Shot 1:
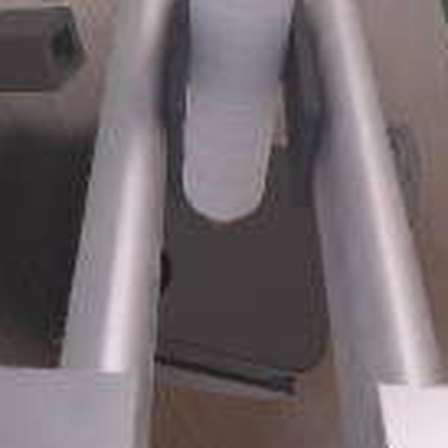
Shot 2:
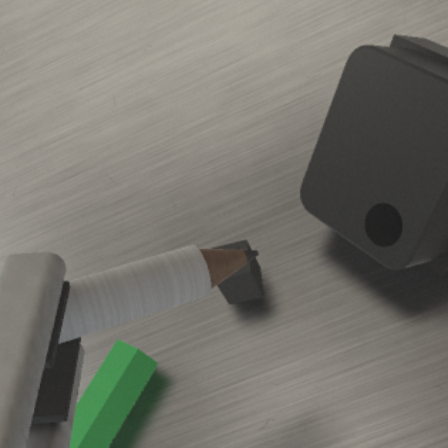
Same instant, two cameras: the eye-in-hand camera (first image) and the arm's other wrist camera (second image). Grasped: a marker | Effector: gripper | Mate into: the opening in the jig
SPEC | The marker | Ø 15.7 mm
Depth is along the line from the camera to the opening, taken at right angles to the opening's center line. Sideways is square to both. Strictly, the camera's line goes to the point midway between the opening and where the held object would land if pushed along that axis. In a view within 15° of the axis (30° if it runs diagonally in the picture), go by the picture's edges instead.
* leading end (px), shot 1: [219, 227]
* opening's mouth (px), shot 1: [141, 268]
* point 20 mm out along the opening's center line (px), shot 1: [161, 256]
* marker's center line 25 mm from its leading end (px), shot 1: [225, 167]
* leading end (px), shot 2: [257, 252]
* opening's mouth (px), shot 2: [383, 225]
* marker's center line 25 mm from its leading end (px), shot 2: [181, 276]
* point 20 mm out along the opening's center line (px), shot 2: [349, 231]
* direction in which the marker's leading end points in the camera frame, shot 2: [0.91, -0.29, 0.31]
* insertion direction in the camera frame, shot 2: [0.76, -0.18, 0.63]
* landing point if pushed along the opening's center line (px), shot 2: [385, 227]
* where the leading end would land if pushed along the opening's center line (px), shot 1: [139, 272]
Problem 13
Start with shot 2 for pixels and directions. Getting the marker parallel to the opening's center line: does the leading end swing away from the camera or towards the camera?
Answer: away
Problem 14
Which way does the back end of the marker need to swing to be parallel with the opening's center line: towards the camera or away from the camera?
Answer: towards
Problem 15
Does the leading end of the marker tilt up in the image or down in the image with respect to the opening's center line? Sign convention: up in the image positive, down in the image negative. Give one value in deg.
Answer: 5
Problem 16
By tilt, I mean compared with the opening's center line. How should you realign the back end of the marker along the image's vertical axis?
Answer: Tilt it up
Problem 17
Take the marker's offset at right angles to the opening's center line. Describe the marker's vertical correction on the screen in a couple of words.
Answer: Move it up
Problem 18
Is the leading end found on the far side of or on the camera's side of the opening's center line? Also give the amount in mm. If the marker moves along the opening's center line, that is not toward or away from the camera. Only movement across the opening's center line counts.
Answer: 1 mm to the camera's side
